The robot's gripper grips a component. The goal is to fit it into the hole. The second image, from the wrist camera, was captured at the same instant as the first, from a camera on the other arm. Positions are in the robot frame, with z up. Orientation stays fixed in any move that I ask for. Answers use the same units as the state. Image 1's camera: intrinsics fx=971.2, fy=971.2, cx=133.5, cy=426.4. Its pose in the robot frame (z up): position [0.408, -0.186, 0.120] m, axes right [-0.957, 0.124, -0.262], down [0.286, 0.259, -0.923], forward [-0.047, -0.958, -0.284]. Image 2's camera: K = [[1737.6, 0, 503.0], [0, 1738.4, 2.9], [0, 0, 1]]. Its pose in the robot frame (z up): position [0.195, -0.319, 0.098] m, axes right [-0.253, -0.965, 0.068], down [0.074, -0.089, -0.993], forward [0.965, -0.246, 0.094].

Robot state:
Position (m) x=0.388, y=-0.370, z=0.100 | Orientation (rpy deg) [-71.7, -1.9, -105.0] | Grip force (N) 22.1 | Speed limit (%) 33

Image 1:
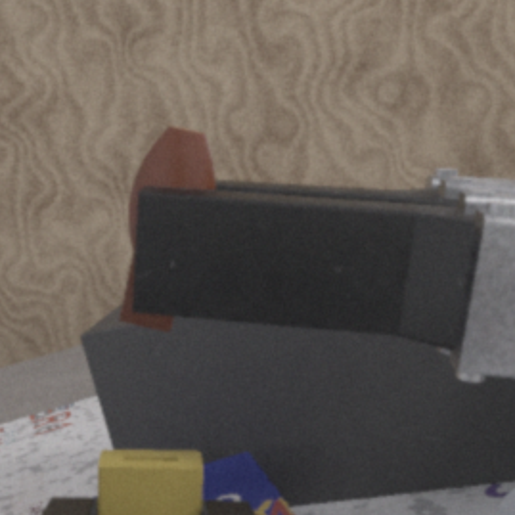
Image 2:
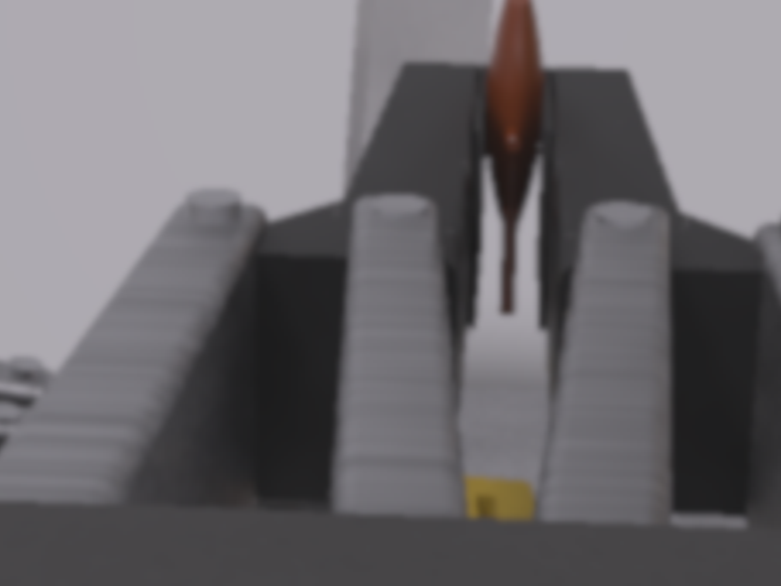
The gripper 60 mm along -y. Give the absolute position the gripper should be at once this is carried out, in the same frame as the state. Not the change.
x=0.388, y=-0.430, z=0.100
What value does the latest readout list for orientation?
[-71.7, -1.9, -105.0]
